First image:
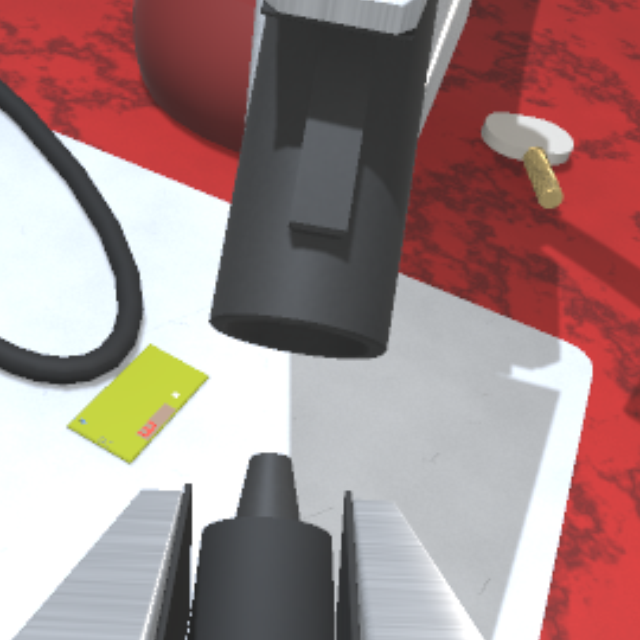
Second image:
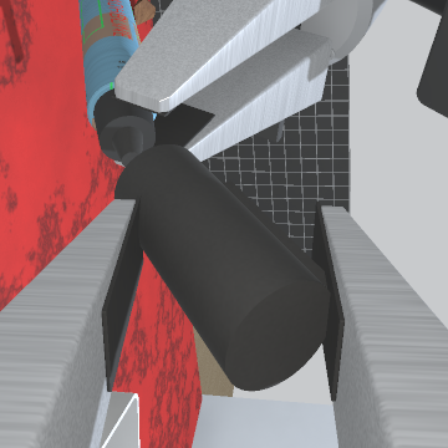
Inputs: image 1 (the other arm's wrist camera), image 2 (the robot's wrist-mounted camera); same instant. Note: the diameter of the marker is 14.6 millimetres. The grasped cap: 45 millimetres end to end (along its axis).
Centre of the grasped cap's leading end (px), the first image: (297, 339)
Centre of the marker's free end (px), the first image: (270, 459)
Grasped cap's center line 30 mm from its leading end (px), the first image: (340, 80)
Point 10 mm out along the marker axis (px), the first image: (275, 372)
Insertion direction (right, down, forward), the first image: [-0.04, 0.87, -0.49]
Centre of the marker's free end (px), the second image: (131, 160)
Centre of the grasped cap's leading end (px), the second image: (158, 185)
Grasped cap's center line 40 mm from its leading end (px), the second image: (264, 316)
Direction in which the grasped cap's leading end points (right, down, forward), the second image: [-0.49, -0.35, 0.80]
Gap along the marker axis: 12.0 mm
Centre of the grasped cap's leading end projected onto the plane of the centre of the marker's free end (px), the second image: (150, 151)
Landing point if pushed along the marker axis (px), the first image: (292, 446)
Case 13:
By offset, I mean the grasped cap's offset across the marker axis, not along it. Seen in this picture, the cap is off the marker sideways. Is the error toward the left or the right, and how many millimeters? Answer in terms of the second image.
Toward the right, 4.5 mm
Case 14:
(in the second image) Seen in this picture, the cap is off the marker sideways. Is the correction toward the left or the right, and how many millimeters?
Toward the left, 4.5 mm
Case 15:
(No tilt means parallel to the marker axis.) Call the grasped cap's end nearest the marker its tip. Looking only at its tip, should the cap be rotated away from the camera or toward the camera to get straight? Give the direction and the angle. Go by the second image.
Toward the camera, 4.1°
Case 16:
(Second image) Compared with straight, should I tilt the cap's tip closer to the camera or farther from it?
Closer to the camera.
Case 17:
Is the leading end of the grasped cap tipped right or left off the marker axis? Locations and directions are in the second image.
Left
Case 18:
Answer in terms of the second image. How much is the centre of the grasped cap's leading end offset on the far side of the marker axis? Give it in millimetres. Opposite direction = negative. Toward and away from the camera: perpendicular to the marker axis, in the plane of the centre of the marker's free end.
-1.4
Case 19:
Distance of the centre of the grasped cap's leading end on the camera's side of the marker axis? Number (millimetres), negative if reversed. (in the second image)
+1.4
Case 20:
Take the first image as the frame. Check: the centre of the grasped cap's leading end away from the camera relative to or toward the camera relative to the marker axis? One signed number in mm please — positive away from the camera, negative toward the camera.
-4.2
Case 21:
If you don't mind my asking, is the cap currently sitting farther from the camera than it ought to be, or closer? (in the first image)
closer
